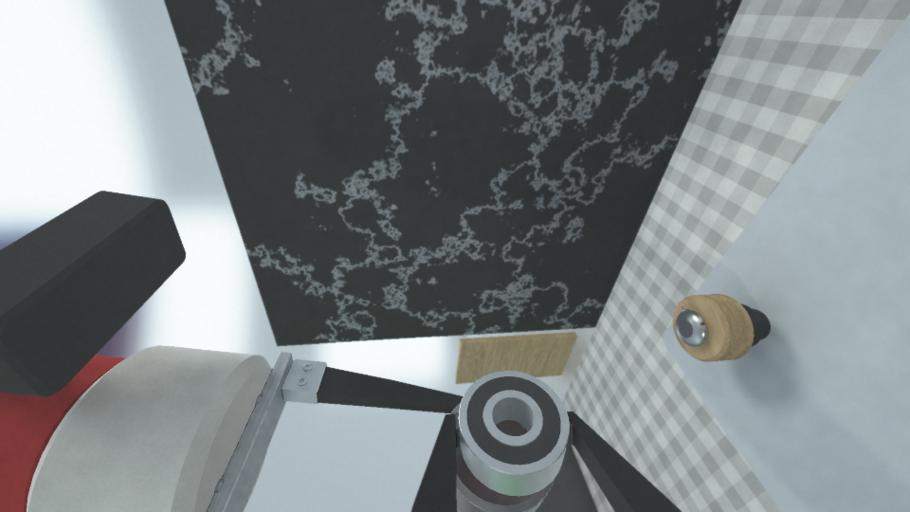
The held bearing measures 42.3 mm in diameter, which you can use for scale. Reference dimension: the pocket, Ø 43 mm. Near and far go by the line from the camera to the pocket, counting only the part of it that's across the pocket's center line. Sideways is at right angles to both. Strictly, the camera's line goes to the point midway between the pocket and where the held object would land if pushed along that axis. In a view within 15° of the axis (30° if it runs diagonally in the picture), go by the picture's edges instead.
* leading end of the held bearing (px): (510, 438)
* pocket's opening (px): (498, 445)
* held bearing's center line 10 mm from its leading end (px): (512, 425)
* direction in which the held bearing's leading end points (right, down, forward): [0.04, 0.82, 0.56]
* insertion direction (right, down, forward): [-0.11, 0.78, 0.62]
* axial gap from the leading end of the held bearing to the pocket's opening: 7.4 mm
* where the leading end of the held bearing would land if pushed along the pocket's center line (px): (507, 446)
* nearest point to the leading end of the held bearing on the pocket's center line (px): (502, 437)
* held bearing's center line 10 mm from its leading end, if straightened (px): (516, 426)
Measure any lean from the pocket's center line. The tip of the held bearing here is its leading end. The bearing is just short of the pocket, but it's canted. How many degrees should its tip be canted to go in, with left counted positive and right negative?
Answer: +9.4°
